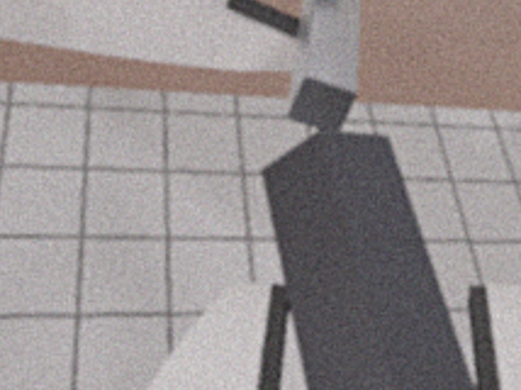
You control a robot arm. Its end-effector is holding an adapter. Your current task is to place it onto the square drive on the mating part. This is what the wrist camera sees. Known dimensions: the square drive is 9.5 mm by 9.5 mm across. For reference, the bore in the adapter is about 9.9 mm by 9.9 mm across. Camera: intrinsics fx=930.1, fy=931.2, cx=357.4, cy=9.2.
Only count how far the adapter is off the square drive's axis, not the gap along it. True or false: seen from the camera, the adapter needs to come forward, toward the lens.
True

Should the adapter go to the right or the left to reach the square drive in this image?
The left

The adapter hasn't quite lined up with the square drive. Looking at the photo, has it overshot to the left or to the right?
It has overshot to the right.

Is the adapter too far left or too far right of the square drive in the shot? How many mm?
Right, 2.1 mm

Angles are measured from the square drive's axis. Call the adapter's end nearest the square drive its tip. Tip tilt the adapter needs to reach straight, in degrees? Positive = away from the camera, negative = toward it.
+12°

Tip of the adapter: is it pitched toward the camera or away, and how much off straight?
Toward, 12°

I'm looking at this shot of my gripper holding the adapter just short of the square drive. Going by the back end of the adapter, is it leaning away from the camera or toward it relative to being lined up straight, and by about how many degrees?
Away from the camera, 12°

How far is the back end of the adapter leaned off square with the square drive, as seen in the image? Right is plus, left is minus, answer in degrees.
16°

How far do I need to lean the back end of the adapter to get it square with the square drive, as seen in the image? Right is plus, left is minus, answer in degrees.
-16°
